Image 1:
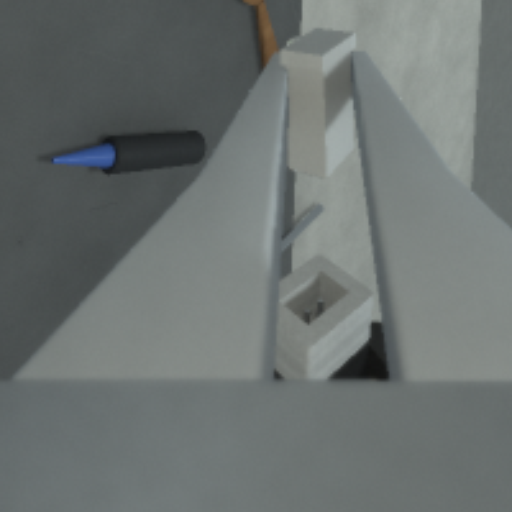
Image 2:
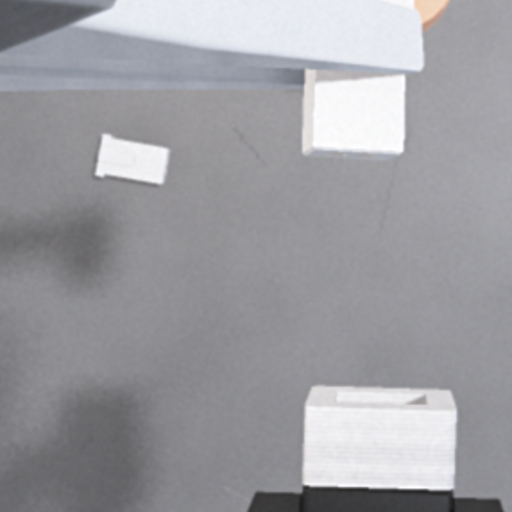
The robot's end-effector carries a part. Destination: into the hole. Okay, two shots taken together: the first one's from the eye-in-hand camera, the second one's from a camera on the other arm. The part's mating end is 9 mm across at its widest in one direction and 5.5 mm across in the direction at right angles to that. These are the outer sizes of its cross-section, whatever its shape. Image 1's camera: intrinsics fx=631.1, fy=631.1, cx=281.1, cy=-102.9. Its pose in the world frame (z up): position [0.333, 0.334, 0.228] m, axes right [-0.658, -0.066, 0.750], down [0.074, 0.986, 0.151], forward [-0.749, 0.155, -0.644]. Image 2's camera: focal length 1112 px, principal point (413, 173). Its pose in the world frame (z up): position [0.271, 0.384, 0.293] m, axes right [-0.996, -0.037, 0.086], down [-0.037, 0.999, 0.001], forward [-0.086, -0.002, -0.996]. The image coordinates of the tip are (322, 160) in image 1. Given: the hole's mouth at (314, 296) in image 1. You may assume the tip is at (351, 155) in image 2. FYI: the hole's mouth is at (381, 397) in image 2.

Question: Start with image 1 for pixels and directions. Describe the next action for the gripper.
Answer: Swing the part's tail end 5° to the right and 3° toward the viewer, pivoting on its tip. Twist it 16° clockwise, as seen from its tail end. Shift the part 4.6 mm away from the viewer. Then push it straight in.

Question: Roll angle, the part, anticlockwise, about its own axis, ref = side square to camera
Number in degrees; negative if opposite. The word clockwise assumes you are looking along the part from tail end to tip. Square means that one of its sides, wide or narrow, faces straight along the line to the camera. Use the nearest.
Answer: -26

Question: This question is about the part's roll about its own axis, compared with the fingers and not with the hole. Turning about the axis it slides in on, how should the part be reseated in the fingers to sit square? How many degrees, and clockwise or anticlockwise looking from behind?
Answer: 26 degrees anticlockwise
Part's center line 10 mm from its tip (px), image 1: (320, 88)
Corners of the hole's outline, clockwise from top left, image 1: (279, 301), (320, 270), (349, 291), (308, 325)
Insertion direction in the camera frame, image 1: [-0.06, 0.99, 0.15]
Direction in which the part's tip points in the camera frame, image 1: [0.03, 1.00, 0.08]
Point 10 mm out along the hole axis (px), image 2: (384, 299)
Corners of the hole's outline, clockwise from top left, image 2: (337, 391), (425, 394), (427, 404), (334, 401)
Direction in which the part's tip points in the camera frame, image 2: [-0.02, 0.99, -0.12]
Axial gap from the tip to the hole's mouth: 24.6 mm
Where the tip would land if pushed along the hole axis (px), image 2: (343, 401)
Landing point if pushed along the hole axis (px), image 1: (310, 321)

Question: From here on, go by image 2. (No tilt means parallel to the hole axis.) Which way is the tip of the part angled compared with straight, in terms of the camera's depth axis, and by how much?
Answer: Toward the camera, 6°
